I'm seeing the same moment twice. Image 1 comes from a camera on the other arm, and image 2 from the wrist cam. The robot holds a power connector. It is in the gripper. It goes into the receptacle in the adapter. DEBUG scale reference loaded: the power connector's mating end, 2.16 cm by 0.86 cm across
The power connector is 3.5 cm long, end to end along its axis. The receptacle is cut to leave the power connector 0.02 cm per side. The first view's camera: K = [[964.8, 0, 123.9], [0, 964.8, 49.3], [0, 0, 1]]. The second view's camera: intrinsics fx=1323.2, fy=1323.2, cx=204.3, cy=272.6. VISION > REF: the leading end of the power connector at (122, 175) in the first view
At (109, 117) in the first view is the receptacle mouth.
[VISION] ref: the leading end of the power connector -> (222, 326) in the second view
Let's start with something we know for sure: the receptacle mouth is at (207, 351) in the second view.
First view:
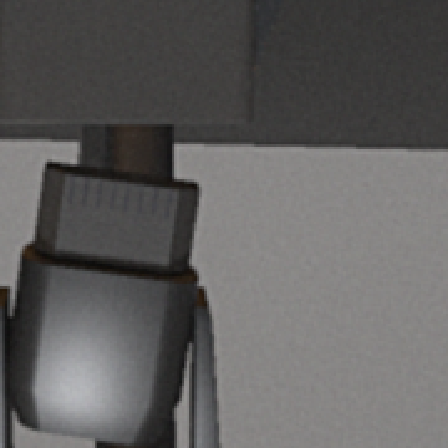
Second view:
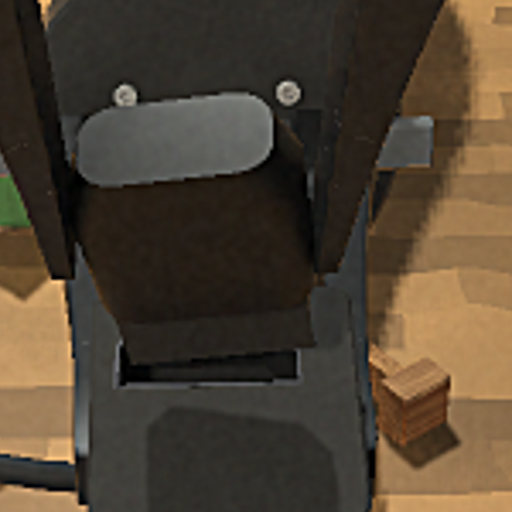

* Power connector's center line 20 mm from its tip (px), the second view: (196, 227)
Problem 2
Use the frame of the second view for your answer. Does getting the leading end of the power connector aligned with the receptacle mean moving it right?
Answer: No
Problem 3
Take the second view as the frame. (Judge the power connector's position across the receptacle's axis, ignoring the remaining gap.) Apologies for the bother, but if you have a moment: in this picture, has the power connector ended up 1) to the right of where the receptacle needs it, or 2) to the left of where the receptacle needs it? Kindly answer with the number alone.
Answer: 1
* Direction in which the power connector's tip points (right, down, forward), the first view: [0.14, -0.99, -0.03]
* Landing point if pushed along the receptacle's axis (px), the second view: (222, 361)
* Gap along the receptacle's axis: 8.2 mm
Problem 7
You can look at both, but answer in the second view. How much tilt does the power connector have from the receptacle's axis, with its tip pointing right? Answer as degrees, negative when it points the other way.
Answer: +8.1
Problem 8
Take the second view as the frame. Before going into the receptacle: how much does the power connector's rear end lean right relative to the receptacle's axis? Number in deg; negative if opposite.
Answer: -8.1
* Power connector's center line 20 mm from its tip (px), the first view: (102, 318)
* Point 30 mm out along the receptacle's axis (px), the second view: (205, 203)
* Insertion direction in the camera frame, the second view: [0.01, 0.57, 0.82]
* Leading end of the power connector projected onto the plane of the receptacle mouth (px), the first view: (122, 116)
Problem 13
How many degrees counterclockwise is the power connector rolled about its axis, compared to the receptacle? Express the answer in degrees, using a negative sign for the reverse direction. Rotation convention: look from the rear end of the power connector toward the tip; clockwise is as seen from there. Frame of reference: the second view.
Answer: -0.1
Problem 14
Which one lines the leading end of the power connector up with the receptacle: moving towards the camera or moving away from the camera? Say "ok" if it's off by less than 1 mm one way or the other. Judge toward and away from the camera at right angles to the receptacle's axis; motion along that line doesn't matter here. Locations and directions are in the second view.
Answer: Away
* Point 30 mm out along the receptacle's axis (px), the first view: (109, 337)
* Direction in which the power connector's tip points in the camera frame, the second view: [0.15, 0.56, 0.82]
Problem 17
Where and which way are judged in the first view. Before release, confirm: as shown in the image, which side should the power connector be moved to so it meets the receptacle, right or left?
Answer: Left
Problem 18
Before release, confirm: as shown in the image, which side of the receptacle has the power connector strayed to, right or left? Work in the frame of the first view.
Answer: Right
